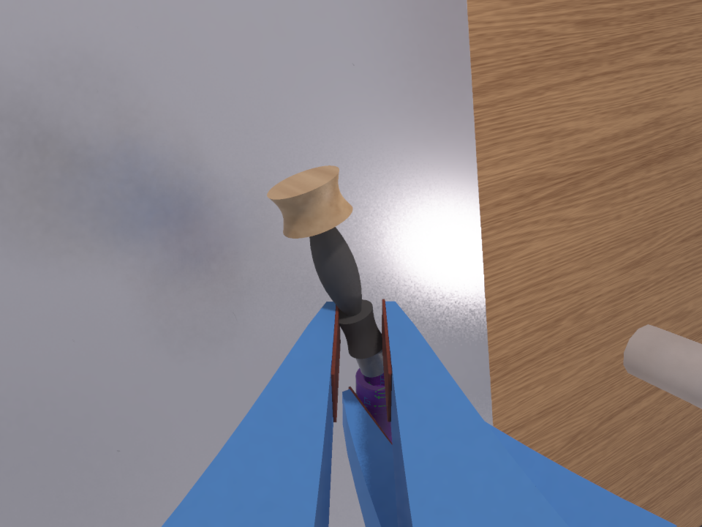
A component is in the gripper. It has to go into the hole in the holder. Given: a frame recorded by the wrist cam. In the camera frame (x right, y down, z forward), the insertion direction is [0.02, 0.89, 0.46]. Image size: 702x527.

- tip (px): [375, 367]
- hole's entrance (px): [379, 375]
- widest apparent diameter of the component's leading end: 28 px
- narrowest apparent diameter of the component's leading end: 18 px
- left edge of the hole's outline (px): [363, 375]
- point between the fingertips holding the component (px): [360, 321]
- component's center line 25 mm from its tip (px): [352, 308]
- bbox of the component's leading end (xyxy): [361, 357, 388, 377]
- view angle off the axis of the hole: 50 degrees
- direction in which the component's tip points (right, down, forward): [0.31, 0.84, 0.44]
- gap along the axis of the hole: 11.1 mm
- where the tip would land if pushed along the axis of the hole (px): [375, 392]
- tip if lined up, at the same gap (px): [379, 350]
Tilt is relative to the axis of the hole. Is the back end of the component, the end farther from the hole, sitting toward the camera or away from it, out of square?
Toward the camera
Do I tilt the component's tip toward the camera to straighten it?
Yes.
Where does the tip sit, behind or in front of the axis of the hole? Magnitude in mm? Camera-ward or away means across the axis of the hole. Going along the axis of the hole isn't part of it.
in front, 9.2 mm
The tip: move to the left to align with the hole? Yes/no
no
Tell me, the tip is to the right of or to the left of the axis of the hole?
left
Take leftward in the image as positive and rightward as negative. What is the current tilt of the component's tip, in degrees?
-17°
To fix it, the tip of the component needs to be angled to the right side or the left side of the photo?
It needs to be angled to the left side.
